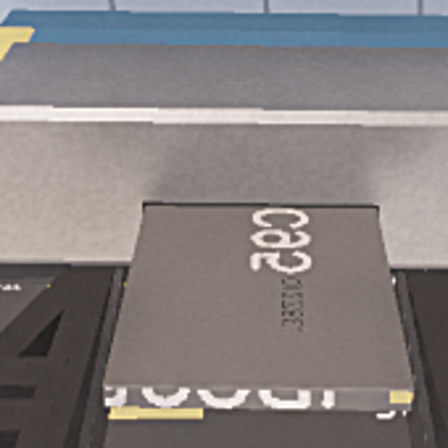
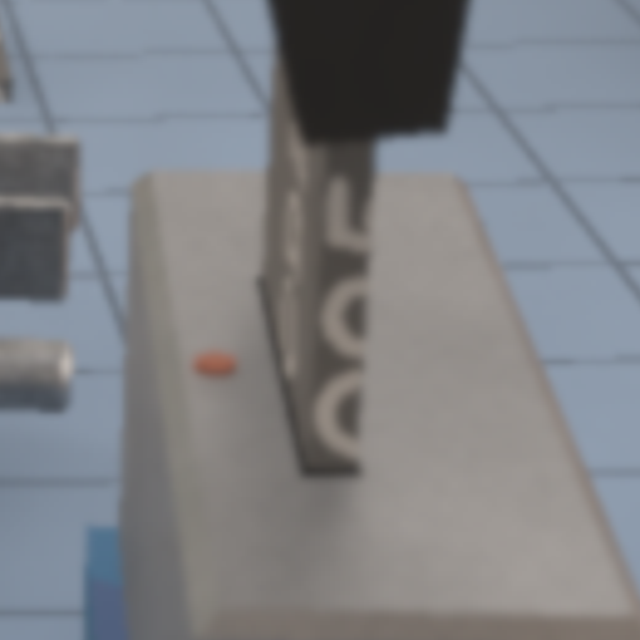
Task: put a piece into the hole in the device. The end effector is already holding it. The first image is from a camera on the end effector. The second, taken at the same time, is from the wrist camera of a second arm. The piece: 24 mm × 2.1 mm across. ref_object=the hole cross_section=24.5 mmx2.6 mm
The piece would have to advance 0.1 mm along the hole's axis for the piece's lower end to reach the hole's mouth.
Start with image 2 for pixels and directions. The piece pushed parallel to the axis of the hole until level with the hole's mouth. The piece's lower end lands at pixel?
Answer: (305, 369)

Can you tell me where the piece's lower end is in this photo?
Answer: (305, 366)

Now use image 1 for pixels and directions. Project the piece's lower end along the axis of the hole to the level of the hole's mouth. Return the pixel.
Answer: (260, 214)

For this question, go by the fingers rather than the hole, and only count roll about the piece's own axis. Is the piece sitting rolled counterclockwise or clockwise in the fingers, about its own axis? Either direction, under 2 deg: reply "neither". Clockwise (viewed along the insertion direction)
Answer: neither

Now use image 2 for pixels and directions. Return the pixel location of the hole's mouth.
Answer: (305, 369)

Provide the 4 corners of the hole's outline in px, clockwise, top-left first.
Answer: (255, 276), (309, 277), (363, 477), (300, 476)

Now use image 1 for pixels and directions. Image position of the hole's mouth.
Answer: (260, 214)

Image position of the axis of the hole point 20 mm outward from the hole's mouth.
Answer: (259, 316)

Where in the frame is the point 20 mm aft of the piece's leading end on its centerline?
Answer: (259, 317)

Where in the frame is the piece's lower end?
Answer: (260, 215)
